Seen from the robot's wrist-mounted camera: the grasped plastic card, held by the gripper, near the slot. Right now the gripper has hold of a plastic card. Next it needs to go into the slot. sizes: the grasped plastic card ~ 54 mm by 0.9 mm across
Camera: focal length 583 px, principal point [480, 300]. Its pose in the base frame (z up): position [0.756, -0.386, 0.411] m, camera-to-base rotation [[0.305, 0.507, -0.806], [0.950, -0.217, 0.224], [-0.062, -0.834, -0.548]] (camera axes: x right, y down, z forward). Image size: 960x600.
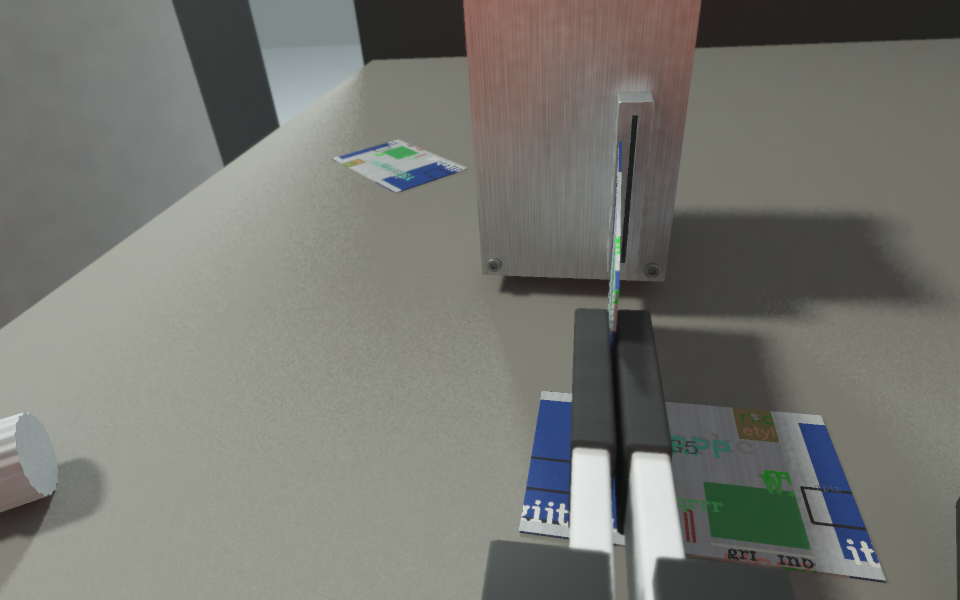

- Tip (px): [615, 217]
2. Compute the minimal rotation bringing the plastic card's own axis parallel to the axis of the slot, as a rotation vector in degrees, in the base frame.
[-1, -1, 2]
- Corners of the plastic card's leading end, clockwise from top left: [618, 145], [621, 145], [611, 280], [609, 280]
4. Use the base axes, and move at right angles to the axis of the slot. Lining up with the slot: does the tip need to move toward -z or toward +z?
+z
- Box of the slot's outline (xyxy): [620, 118, 637, 262]
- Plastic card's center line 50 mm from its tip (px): [612, 299]
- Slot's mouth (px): [628, 195]
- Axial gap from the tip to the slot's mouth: 7.5 mm
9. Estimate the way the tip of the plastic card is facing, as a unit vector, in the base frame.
[-0.87, 0.49, 0.02]
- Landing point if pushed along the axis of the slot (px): [614, 208]
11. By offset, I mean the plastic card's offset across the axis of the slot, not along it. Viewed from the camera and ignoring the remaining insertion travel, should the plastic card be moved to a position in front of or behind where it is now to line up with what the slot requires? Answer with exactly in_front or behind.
in_front
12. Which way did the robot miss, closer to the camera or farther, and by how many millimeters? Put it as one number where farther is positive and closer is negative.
+4.6 mm
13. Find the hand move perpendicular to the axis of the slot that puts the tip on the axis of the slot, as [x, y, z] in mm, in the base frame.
[2.1, 3.9, 5.2]
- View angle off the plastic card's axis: 27°
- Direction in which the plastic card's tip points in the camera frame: [0.20, -0.57, 0.80]
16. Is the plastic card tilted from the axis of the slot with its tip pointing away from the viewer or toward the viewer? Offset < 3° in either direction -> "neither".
neither
